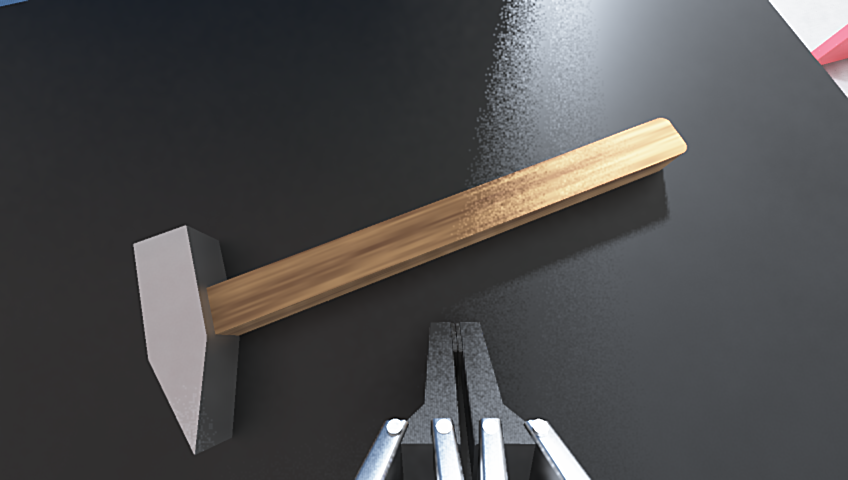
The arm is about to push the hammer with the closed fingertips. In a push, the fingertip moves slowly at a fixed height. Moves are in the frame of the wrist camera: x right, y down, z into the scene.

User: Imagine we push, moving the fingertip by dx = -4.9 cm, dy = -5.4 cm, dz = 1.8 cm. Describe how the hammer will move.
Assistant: It slides, and turns counterclockwise by about 25° (seen from above).
